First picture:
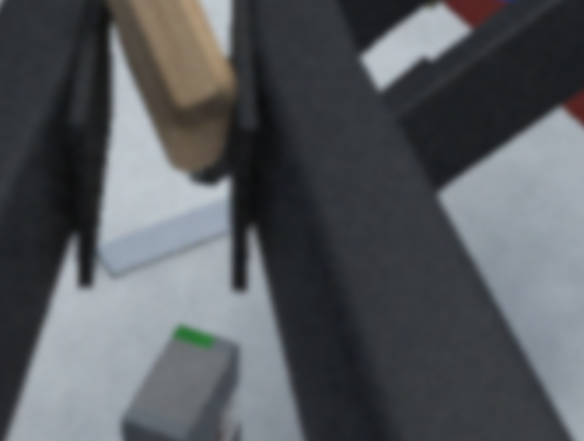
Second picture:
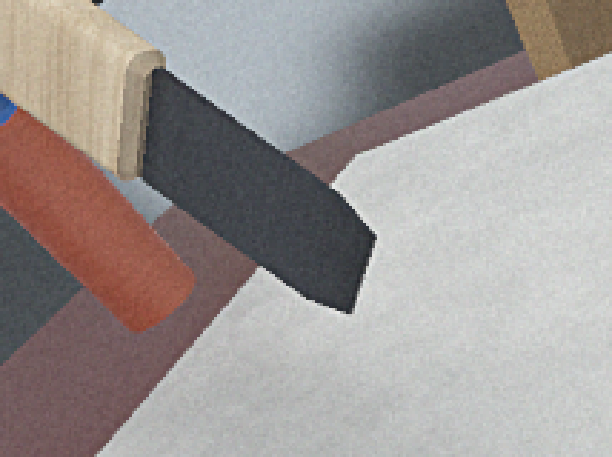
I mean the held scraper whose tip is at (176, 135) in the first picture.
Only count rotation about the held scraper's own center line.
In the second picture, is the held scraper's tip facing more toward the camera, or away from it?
Toward
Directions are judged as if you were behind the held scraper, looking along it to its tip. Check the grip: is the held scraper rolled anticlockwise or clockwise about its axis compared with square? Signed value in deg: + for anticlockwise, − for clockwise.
24
